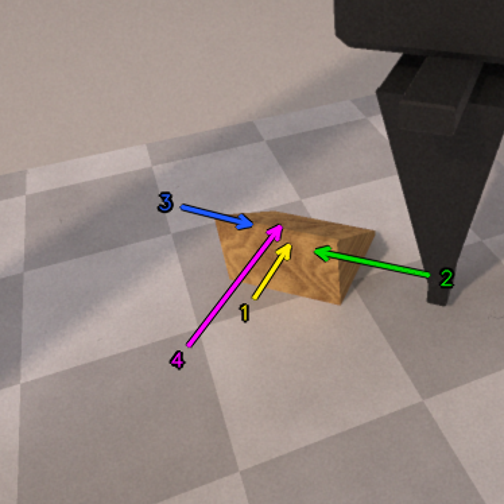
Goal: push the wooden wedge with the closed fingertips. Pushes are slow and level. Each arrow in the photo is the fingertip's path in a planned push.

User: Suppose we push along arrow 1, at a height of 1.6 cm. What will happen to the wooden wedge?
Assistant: It slides along with almost no turn.
